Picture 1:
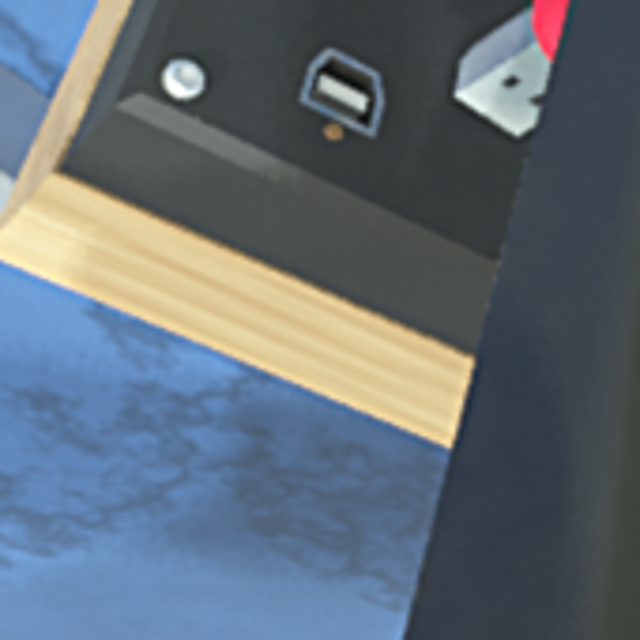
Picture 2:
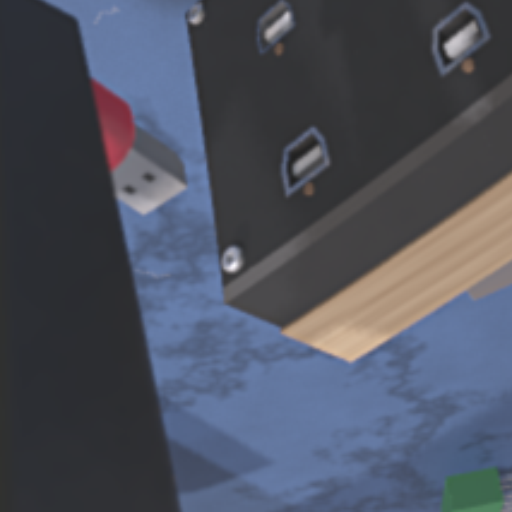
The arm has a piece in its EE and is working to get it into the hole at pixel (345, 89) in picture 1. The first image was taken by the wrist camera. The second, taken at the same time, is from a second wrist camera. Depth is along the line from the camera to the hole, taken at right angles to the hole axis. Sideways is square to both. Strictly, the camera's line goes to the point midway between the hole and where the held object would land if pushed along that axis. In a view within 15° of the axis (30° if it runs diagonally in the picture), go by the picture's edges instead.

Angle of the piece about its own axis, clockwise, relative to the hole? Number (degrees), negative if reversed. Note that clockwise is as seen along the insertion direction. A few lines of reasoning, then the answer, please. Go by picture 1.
Across its tip, its midline runs from (458, 68) to (519, 107)
Matched to the hole, that would run from (459, 67) to (519, 108)
So it's rolled about 1° anticlockwise
Final answer: -1
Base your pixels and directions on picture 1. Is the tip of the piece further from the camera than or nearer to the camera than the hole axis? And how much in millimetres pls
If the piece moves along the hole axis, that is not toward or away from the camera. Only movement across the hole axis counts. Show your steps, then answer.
Picture 1: tip at (489, 88), hole at (345, 89)
Picture 2: tip at (164, 182), hole at (303, 158)
Let g be the gap along the axis, d the offset away from picture 1's camera, and s the offset downward in picture 1
s ≈ 10.8 mm
In picture 1 it looks 9.6 mm out along the axis: 0.69 g + 0.72 d - 0.03 s = 9.6
In picture 2 it looks 12.1 mm across the axis (down is positive): -0.87 d - 0.49 s = 12.1
Solving: g = 35.2 mm, d = -20.0 mm
Final answer: 20.0 mm nearer
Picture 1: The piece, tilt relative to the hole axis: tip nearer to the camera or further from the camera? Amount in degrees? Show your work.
Tip at (489, 88)
10 mm back along its center line: (559, 42)
If it were straight, that would be at (547, 35)
The difference has a component of 4.4 px further from the camera
At about 6.79 px/mm, that's 4.4 / 6.79 = 0.6 mm
Its rear end leans asin(0.6 / 10) = 3° that way, so its tip points nearer to the camera
Final answer: 3° nearer
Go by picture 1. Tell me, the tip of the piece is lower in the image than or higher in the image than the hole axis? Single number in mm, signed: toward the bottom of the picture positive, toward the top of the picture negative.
+10.8
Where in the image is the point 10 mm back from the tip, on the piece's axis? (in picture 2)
(115, 149)
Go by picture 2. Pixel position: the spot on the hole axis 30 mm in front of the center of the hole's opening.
(170, 87)
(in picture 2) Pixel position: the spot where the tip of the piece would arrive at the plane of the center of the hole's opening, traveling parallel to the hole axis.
(332, 263)
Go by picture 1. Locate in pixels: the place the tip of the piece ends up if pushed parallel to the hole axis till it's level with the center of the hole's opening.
(314, 250)
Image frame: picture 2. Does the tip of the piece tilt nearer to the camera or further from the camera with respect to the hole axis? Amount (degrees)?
5° further
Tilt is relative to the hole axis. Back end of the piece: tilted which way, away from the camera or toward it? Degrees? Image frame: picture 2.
Toward the camera, 5°
